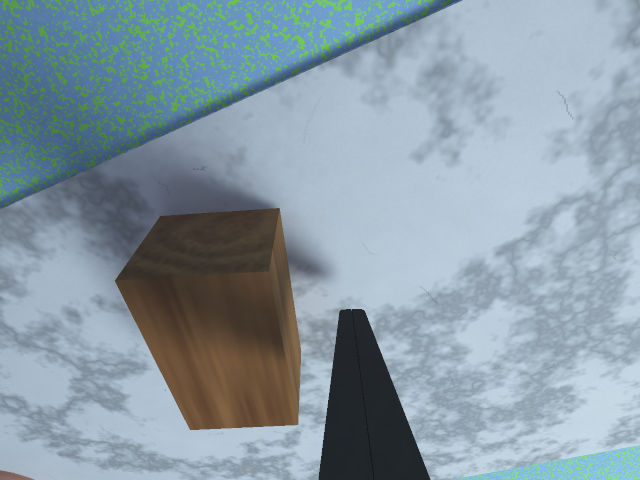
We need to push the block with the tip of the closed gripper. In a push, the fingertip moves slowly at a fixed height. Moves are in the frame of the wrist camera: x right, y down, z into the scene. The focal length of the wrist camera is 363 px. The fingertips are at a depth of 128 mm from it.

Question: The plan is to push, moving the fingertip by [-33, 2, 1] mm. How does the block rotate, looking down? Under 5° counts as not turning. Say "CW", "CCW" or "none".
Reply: none
